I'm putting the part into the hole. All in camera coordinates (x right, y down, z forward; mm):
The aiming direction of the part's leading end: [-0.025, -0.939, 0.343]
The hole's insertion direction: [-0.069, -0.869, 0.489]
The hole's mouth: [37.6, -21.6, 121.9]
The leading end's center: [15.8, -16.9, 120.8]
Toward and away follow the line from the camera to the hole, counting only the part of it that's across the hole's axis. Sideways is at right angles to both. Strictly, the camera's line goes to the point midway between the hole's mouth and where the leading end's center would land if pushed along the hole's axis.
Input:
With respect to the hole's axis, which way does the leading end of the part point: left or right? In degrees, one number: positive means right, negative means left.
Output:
5

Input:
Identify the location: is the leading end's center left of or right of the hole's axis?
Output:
Left

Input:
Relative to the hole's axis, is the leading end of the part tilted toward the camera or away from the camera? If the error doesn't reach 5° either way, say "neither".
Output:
Toward
